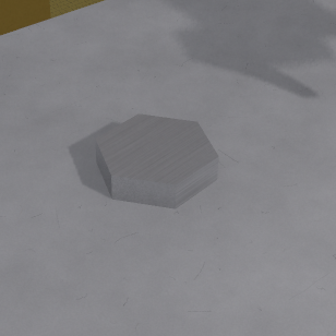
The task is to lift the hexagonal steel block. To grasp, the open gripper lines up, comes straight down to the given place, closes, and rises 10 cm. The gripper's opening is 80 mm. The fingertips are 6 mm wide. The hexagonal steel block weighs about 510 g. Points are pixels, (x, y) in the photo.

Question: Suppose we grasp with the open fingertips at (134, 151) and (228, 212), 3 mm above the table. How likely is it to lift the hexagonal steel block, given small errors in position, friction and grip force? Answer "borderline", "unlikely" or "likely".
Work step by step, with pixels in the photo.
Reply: Way in: a finger hits the hexagonal steel block at (130, 134).
Answer: unlikely
